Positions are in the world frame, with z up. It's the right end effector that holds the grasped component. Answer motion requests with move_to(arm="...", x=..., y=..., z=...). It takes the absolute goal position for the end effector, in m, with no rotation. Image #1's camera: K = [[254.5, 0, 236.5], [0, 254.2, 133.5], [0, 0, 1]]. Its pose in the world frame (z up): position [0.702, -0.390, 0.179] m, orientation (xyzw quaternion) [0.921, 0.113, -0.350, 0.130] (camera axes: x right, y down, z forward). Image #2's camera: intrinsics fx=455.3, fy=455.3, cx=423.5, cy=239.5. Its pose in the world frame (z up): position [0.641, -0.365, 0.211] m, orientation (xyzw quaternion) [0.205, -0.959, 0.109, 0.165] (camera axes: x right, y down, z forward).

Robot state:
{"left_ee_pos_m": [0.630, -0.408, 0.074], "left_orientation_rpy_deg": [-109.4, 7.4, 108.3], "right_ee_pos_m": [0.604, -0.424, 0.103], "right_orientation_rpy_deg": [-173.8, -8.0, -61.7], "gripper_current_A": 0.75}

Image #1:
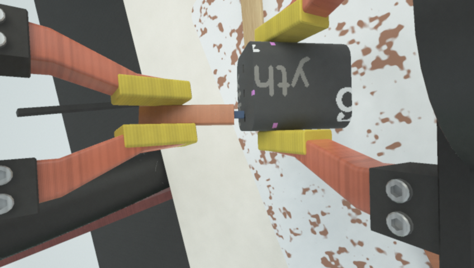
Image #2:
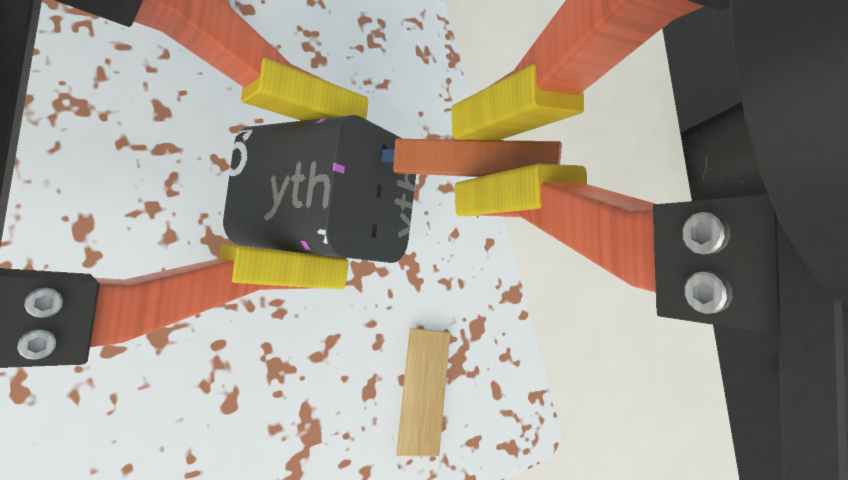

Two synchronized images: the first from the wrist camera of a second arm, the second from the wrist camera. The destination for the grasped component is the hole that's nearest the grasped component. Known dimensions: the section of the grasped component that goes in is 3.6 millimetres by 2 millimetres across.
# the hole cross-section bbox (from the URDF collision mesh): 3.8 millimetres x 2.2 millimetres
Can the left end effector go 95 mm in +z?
move_to(arm="left", x=0.630, y=-0.408, z=0.169)

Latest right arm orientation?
[-173.8, -8.0, -61.7]
